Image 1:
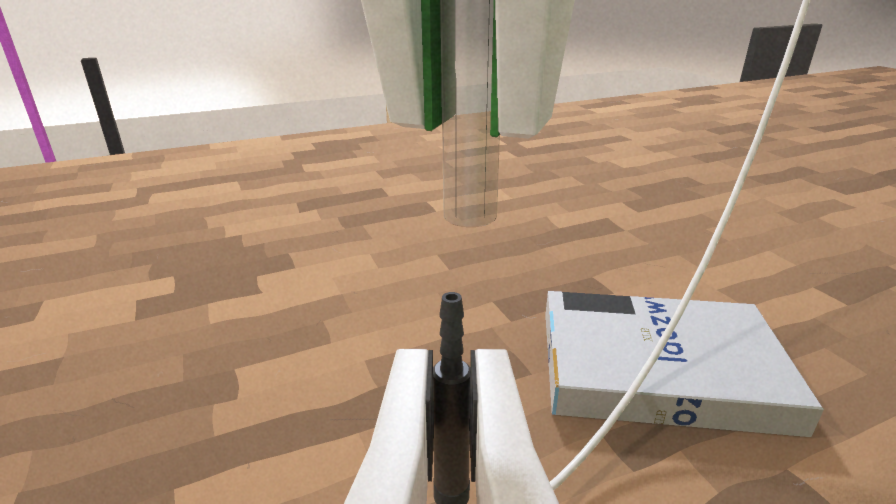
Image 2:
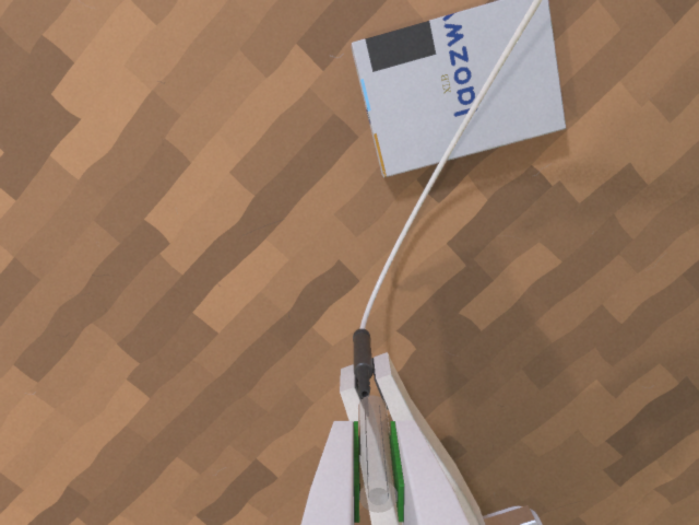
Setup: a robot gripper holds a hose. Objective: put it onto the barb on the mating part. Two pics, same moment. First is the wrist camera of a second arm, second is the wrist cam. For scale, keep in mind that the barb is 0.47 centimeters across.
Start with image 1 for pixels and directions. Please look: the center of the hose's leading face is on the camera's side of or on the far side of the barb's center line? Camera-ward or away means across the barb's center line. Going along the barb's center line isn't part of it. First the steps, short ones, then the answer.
Image 1: leading end at (470, 216), barb at (451, 297)
Image 2: leading end at (372, 407), barb at (364, 394)
Let g be the gap along the axis, d the offset away from image 1's camera, and s the offset to the right in image 1
s ≈ 3.2 mm
In image 1 it looks 14.2 mm out along the axis: 0.85 g + 0.53 d - 0.01 s = 14.2
In image 2 it looks 4.4 mm out along the axis: 0.49 g - 0.83 d - 0.26 s = 4.4
Solving: g = 15.1 mm, d = 2.6 mm
=> Far side
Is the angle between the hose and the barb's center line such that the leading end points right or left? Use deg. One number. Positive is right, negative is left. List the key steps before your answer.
Leading end at (470, 216)
30 mm back along its center line: (472, 36)
If it were straight, that would be at (473, 36)
The difference has a component of 1.4 px left
At about 6.57 px/mm, that's 1.4 / 6.57 = 0.2 mm
Its tail end leans asin(0.2 / 30) = 0° that way
=> 0
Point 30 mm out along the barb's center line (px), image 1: (451, 138)
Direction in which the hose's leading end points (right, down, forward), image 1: [0.01, 0.89, 0.46]
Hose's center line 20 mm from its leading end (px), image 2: (374, 445)
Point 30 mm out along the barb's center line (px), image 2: (367, 444)
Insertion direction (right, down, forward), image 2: [0.01, -0.23, 0.97]
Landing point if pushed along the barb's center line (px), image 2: (370, 385)
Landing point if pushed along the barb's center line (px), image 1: (468, 289)
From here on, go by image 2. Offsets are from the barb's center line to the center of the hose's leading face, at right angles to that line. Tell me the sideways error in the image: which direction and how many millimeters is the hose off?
Right, 2.4 mm
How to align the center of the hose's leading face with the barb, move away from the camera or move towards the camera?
Away
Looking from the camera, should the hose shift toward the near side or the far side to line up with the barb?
Far side
